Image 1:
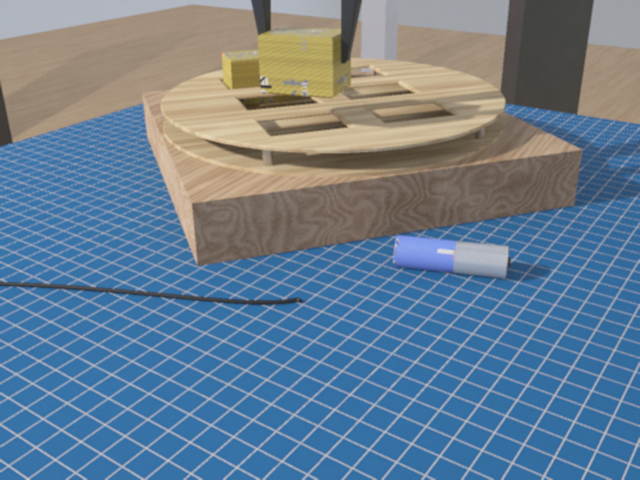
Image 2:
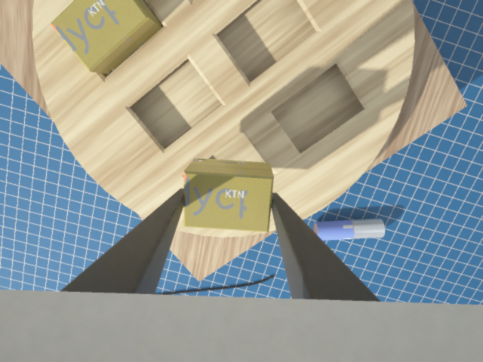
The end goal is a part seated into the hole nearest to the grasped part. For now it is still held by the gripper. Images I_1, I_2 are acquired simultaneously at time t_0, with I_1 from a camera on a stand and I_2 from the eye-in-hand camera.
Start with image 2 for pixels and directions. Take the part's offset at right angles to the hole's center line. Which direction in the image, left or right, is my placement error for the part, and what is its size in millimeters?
Right, 2.1 mm

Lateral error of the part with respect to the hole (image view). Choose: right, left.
Right

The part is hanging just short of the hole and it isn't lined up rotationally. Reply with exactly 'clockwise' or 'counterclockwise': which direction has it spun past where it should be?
clockwise
